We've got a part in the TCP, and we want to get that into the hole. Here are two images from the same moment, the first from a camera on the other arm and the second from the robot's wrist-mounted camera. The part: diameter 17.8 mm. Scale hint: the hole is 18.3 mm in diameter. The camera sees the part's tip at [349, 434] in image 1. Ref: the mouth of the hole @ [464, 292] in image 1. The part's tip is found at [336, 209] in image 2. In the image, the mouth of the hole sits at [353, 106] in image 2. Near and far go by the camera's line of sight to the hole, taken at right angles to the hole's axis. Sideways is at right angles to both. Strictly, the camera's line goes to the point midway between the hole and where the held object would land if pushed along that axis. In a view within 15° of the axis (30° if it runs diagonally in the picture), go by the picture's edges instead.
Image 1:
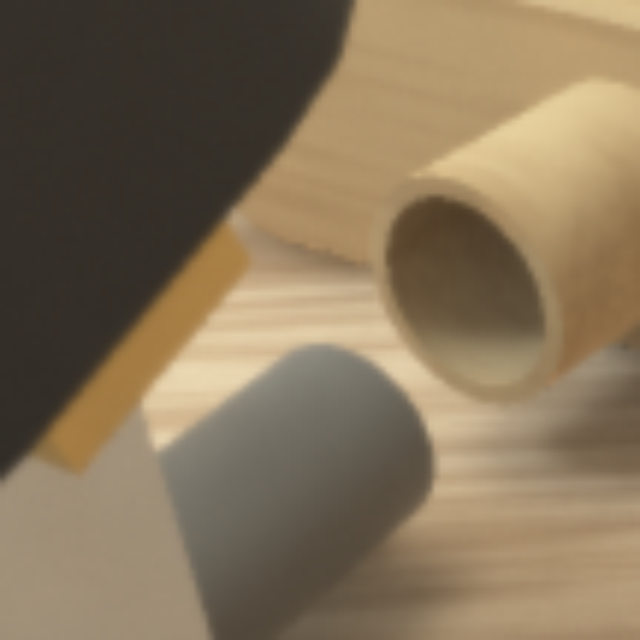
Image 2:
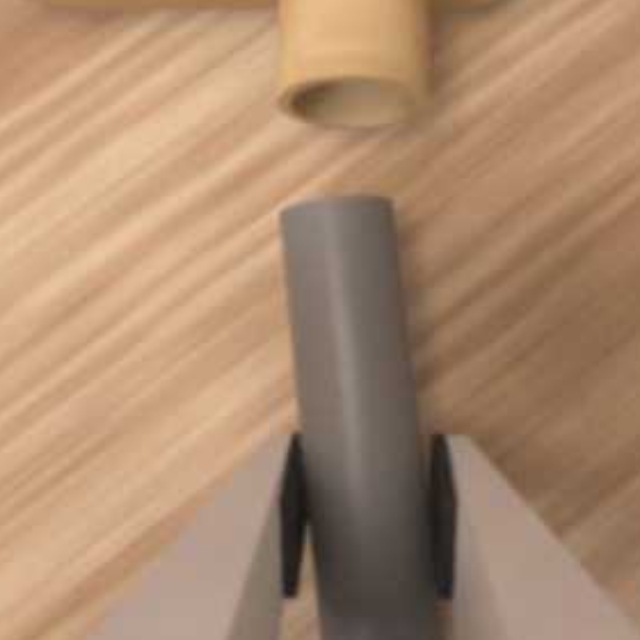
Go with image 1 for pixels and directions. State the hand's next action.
Tilt the part's tail end 5° toward the top of the picture and 5° to the far side, pivoting on its tip. Shift the part 5.1 mm toward the top of the picture and 7.4 mm to the near side. Then push it straight in.
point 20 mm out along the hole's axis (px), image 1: [307, 390]
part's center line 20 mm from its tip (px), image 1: [206, 553]
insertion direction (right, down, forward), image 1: [0.59, -0.44, 0.68]
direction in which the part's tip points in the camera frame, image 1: [0.48, -0.48, 0.73]
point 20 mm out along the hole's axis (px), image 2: [352, 242]
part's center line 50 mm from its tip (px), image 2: [373, 546]
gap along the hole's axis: 13.4 mm
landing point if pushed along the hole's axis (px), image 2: [337, 125]
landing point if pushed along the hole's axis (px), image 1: [450, 368]
